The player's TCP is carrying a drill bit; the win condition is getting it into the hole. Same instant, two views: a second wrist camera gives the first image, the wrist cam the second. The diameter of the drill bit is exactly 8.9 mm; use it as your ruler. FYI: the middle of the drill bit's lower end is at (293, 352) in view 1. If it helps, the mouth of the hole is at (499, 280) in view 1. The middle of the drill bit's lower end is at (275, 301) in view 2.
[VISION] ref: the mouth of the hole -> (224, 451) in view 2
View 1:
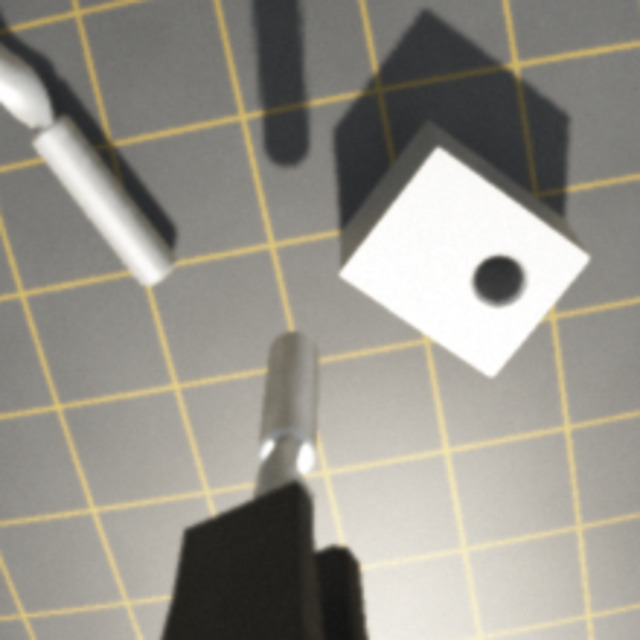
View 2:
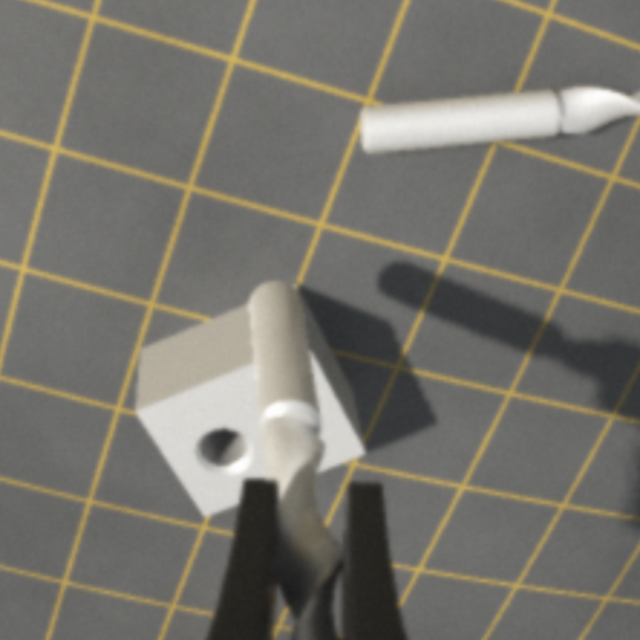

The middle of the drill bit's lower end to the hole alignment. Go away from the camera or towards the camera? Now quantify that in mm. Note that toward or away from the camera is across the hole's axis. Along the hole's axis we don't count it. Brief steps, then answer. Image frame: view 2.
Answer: View 2: leading end at (275, 301), hole at (224, 451)
View 1: leading end at (293, 352), hole at (499, 280)
Let g be the gap along the axis, d the offset away from view 2's camera, and s the offset to the right in view 2
s ≈ 11.3 mm
In view 2 it looks -25.3 mm out along the axis: 0.6 g + 0.8 d - 0.03 s = -25.3
In view 1 it looks -38.8 mm across the axis (right is positive): 0.98 d - 0.17 s = -38.8
Solving: g = 8.6 mm, d = -37.6 mm
=> 37.6 mm away
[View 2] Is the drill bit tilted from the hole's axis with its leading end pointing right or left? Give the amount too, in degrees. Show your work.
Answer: Leading end at (275, 301)
50 mm back along its center line: (298, 484)
If it were straight, that would be at (298, 484)
The difference has a component of 0.0 px right
At about 7.47 px/mm, that's 0.0 / 7.47 = 0.0 mm
Its back end leans asin(0.0 / 50) = 0° that way
=> 0°
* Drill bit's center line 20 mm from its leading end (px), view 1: (290, 403)
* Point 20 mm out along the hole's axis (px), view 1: (516, 323)
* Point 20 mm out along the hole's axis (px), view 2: (227, 517)
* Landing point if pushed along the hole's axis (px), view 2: (272, 279)
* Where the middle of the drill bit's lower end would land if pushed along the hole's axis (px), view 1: (295, 334)
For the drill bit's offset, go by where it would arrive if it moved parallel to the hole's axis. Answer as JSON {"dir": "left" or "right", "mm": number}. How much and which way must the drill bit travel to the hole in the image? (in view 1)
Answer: {"dir": "right", "mm": 38.8}
